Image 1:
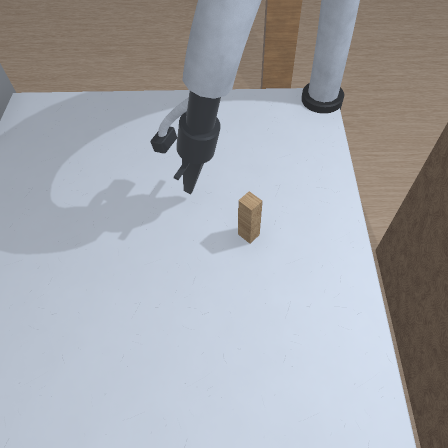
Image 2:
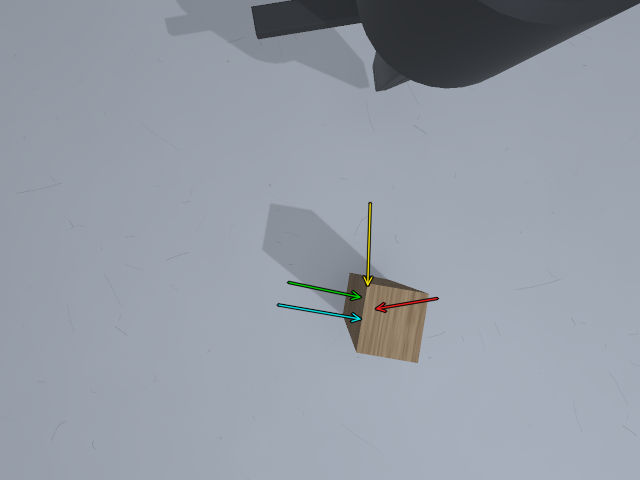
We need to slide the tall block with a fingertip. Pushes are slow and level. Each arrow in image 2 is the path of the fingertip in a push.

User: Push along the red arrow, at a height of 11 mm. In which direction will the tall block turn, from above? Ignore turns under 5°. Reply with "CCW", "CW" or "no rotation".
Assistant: CW
